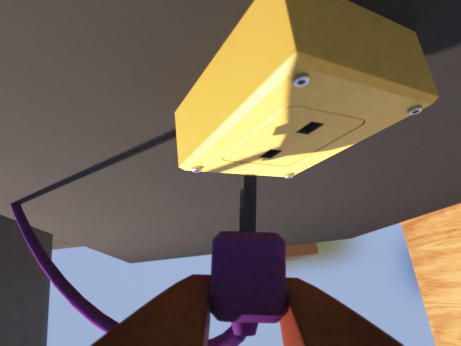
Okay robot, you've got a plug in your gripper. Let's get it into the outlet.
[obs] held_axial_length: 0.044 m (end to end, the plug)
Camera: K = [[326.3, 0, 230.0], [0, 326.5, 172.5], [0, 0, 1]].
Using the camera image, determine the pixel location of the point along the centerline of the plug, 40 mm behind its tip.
(245, 302)
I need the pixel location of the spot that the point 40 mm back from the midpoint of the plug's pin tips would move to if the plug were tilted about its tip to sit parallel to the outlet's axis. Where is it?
(264, 301)
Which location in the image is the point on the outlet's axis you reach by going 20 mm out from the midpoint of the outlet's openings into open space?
(299, 196)
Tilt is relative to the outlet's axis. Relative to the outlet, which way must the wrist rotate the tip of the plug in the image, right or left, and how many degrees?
Left, 9.1 degrees
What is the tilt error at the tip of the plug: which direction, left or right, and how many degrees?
Right, 9.1°
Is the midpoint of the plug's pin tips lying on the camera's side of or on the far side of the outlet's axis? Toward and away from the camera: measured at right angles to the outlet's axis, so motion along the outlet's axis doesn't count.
far side
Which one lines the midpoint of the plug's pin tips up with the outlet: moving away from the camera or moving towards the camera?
towards
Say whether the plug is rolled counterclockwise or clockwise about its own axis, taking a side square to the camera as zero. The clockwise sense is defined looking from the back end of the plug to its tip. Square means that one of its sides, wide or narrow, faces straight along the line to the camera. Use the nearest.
clockwise
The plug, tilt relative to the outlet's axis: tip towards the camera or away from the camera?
towards
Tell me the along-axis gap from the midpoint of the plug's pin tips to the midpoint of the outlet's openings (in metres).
0.0116 m
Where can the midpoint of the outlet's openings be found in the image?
(288, 142)
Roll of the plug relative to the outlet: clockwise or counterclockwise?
counterclockwise
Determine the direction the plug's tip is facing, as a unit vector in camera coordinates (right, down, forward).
[0.03, -0.96, 0.26]
